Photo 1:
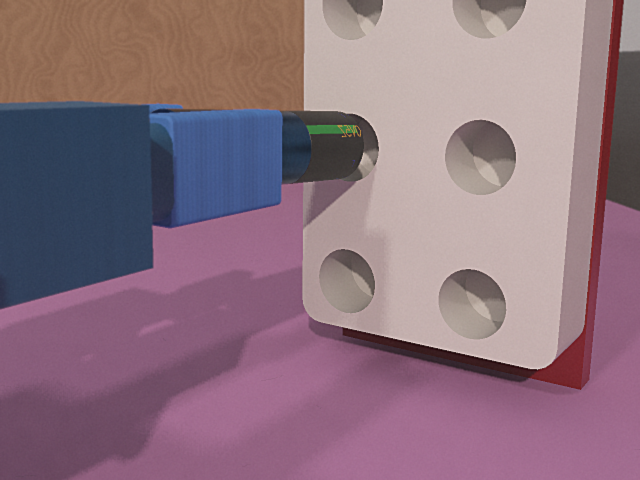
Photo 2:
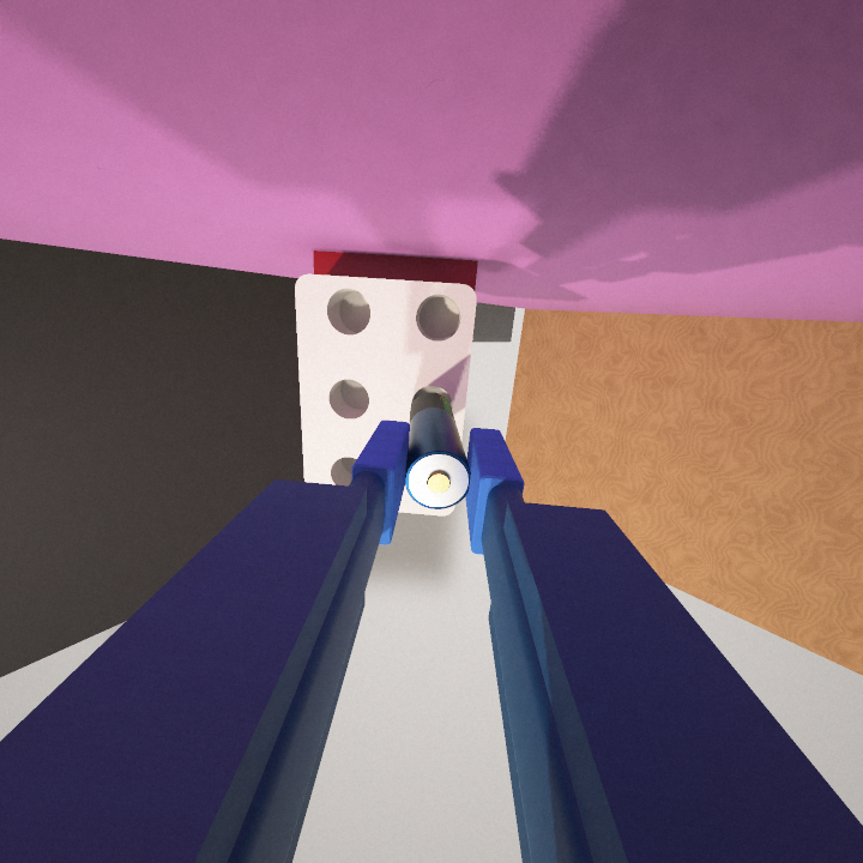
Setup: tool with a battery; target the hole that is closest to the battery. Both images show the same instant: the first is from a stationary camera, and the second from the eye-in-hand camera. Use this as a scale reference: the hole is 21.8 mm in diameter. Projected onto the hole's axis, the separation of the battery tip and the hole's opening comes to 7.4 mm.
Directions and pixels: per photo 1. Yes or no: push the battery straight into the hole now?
No. Swing the battery's rear end 3° down in the image and 4° towards the camera, pivoting on its tip. Shift the battery 1.3 mm down in the image. Then slide it straight in.
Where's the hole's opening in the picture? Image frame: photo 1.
(349, 147)
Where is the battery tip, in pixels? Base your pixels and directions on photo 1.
(336, 145)
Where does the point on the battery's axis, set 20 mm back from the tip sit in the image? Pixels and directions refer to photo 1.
(295, 147)
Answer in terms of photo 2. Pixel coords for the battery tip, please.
(430, 412)
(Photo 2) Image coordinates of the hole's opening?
(431, 406)
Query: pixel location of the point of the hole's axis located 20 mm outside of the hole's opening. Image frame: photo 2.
(430, 416)
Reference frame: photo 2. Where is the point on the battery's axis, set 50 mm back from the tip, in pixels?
(435, 454)
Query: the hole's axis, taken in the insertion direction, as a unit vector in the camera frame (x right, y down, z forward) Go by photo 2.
[0.06, -0.31, 0.95]
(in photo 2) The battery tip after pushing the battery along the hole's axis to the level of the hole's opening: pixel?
(431, 408)
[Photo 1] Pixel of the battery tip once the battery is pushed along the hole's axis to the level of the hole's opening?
(349, 143)
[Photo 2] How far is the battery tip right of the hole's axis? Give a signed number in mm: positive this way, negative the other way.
-0.1
